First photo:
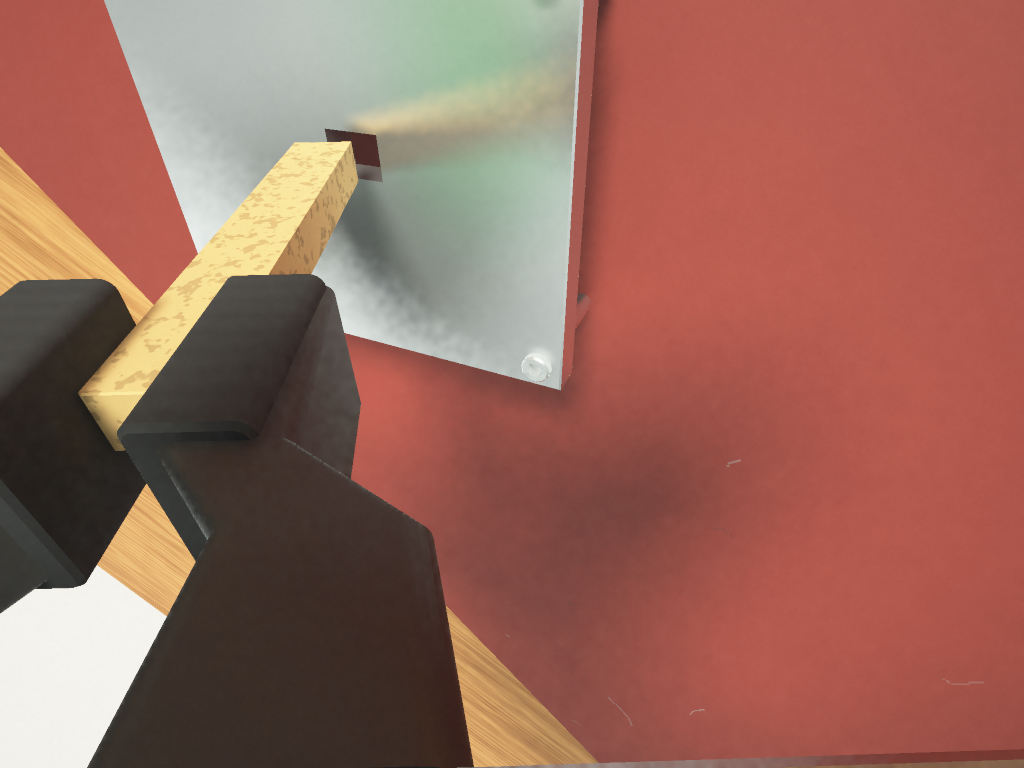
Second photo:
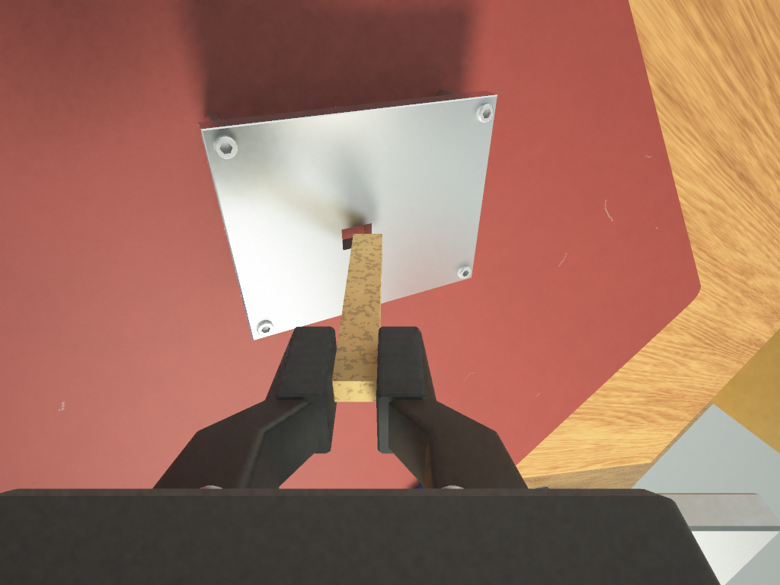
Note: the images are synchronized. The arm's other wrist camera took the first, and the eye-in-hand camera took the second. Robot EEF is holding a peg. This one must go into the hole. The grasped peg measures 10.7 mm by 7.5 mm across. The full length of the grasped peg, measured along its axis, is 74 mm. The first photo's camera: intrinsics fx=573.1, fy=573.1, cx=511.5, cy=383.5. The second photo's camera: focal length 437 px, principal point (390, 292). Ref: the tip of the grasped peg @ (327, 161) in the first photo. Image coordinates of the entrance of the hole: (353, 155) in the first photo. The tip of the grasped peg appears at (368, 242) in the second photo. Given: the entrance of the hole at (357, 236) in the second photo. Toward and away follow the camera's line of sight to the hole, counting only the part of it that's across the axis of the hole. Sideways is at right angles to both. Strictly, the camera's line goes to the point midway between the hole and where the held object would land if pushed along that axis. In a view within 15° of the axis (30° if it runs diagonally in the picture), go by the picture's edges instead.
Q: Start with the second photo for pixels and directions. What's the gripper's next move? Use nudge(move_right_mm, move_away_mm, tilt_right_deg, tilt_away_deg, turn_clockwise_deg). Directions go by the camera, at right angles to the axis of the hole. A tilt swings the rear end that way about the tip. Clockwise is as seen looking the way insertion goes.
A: nudge(-1.8, -1.2, 20, 16, 0)
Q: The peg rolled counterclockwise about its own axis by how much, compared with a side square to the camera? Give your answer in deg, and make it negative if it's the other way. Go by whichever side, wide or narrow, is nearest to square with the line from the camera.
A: 6
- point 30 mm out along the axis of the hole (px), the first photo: (241, 207)
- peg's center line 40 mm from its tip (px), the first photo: (263, 257)
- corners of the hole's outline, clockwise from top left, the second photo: (341, 229), (371, 223), (372, 243), (343, 250)
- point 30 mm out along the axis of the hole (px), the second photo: (391, 277)
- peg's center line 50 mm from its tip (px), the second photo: (360, 328)
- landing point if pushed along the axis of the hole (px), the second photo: (362, 235)
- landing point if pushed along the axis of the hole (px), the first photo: (344, 154)
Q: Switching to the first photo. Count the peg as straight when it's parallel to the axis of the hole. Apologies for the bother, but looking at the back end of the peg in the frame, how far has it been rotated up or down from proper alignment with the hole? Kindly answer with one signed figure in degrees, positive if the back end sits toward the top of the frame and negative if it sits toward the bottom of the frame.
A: -11°
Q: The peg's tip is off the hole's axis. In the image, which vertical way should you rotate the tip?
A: Down
